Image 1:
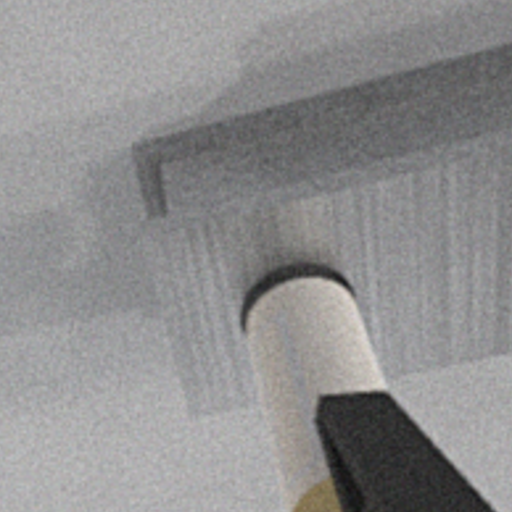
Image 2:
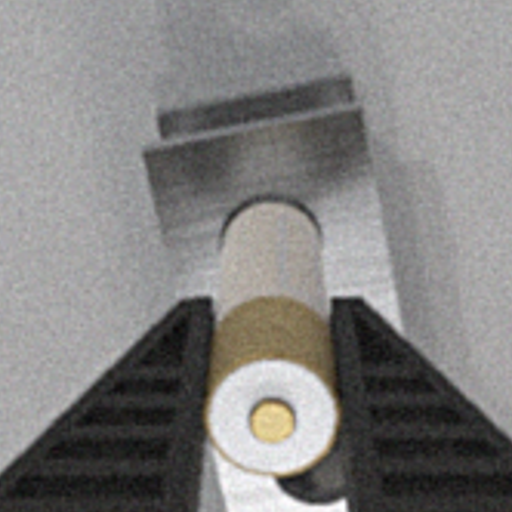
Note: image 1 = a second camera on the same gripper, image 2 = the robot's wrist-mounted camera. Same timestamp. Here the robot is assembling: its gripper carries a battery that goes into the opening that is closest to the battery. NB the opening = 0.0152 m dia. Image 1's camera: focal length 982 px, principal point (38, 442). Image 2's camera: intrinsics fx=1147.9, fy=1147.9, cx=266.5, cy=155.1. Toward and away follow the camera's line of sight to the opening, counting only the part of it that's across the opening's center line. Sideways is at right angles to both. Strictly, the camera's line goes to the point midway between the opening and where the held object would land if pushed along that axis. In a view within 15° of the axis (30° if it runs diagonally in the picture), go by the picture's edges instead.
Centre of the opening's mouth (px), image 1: (296, 310)
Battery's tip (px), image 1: (300, 321)
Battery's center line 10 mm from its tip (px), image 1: (314, 369)
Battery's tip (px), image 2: (272, 248)
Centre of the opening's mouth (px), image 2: (271, 242)
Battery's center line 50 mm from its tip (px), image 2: (272, 417)
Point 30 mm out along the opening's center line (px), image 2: (271, 326)
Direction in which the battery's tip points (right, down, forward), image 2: [0.00, -0.27, 0.96]
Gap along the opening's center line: 2.5 mm
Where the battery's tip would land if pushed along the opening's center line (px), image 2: (272, 242)
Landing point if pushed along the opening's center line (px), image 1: (297, 310)
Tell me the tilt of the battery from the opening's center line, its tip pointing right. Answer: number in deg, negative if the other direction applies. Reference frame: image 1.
0
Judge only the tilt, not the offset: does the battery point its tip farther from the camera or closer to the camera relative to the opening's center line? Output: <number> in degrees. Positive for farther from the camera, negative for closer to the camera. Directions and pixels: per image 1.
0
